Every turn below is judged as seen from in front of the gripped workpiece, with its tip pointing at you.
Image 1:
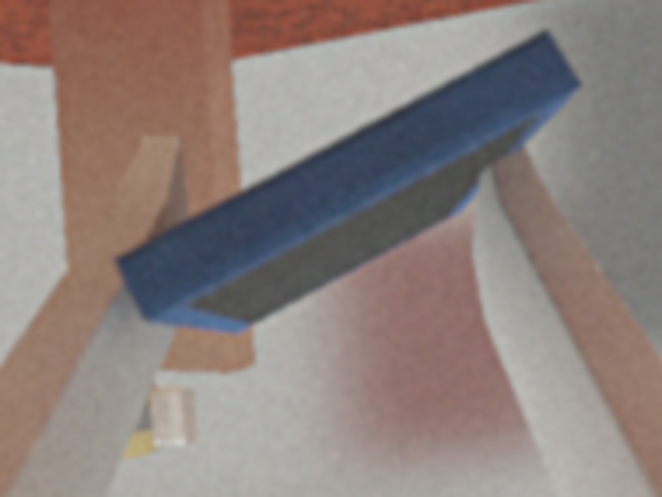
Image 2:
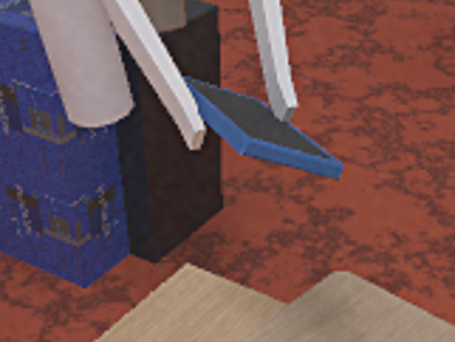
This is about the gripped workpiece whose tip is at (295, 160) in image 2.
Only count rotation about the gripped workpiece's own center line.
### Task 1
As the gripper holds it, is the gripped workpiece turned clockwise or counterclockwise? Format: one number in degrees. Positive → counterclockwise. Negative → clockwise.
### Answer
-28
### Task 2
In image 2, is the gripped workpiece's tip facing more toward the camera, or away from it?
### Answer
toward
